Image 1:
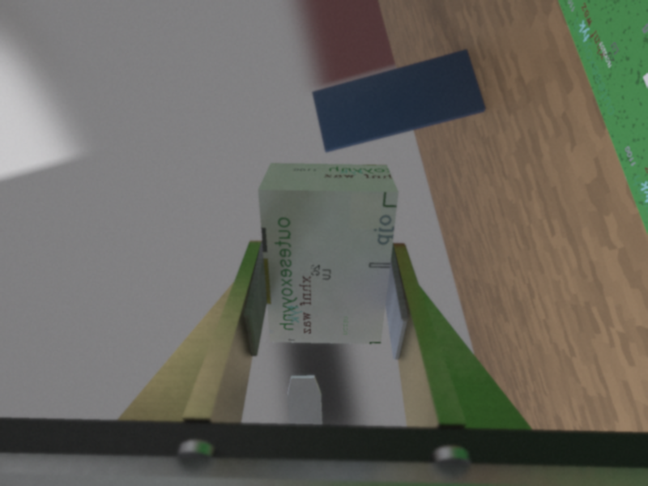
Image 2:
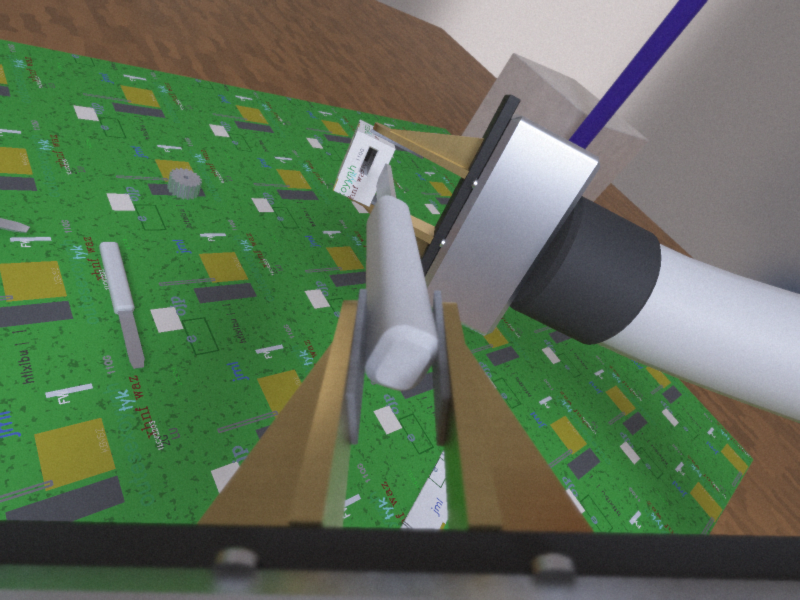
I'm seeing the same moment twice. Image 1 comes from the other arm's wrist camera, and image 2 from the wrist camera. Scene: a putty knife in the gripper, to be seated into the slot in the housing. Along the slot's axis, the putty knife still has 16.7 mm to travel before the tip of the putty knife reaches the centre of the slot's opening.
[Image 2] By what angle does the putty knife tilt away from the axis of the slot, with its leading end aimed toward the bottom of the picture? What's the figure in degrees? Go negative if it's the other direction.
-3

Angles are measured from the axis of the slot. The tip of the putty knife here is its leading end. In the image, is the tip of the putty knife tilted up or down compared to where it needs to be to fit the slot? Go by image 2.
up

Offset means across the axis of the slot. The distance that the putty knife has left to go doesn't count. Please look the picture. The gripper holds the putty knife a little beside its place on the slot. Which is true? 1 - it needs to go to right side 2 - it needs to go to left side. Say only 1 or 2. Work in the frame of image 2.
2

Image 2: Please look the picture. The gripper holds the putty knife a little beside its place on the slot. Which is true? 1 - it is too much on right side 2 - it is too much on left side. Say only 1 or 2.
1

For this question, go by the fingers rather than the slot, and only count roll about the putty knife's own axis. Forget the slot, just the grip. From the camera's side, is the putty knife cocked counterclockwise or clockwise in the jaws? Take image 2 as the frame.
clockwise

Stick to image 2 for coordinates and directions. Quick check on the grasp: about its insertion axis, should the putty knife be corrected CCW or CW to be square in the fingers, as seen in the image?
CCW

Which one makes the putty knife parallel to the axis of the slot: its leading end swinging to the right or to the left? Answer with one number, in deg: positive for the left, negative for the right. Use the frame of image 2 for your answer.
0

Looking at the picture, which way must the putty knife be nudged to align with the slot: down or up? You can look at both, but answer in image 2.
Up

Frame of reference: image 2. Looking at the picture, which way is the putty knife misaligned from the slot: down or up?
Down
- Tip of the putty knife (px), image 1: (302, 376)
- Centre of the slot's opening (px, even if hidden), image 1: (310, 320)
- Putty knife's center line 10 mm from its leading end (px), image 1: (304, 399)
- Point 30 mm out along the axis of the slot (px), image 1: (311, 389)
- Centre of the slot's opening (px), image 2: (368, 161)
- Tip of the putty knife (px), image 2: (382, 170)
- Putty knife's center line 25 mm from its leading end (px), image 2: (384, 187)
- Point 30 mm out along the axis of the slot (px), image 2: (367, 175)
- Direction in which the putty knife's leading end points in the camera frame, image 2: [-0.06, -0.50, 0.86]
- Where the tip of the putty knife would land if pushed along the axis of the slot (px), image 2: (382, 163)
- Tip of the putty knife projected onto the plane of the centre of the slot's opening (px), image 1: (301, 335)

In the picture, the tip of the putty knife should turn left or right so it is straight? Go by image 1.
right
